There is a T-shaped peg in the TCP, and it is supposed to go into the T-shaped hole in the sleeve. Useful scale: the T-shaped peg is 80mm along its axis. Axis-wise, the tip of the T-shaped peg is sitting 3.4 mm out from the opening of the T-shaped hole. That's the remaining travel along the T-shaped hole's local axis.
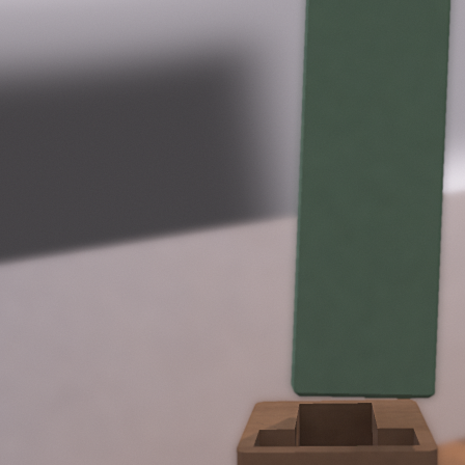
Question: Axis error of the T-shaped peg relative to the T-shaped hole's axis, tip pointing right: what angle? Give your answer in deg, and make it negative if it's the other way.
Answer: -3.5

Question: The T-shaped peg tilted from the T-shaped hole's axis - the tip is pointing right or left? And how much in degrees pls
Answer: 3.5° left

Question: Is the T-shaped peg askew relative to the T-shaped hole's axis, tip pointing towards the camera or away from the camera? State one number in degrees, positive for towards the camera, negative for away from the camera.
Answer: +1.4

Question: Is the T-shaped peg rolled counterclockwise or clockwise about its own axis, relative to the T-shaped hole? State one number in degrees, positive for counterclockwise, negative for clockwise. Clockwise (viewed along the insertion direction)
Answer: +8.3

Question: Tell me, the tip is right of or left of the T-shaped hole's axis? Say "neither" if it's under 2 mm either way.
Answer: neither

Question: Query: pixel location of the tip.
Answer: (352, 384)

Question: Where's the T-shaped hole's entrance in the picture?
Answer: (335, 422)

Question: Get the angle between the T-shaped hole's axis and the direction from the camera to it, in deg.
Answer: 74.0

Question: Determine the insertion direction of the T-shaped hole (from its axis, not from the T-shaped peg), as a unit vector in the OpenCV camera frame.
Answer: [0.02, 1.00, 0.03]

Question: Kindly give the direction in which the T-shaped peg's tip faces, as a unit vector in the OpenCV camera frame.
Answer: [-0.04, 1.00, 0.01]

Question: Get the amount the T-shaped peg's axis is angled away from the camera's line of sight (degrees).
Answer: 78.4

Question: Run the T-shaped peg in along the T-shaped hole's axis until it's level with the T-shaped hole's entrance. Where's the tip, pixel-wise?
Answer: (353, 421)

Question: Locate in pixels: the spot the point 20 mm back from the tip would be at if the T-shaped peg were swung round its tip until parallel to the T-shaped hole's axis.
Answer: (347, 163)
